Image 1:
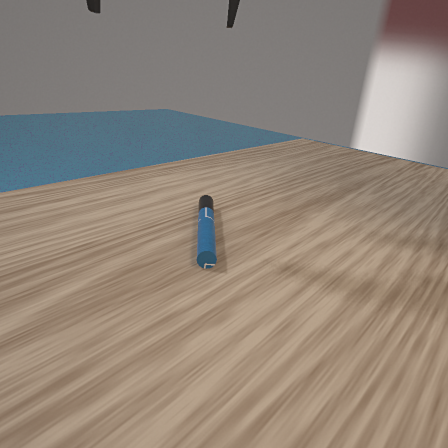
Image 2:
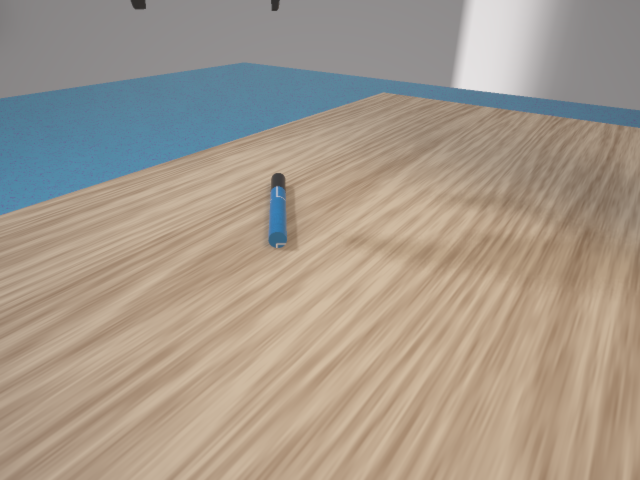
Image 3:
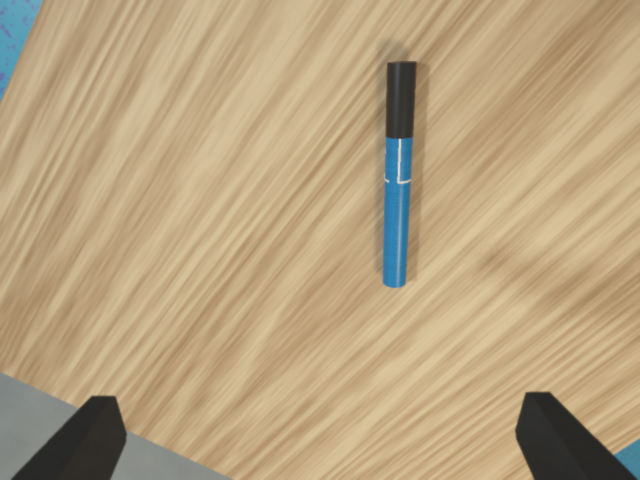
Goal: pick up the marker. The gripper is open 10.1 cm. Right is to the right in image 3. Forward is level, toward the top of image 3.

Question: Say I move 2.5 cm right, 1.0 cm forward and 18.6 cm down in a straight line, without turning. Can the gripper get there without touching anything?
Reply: No.
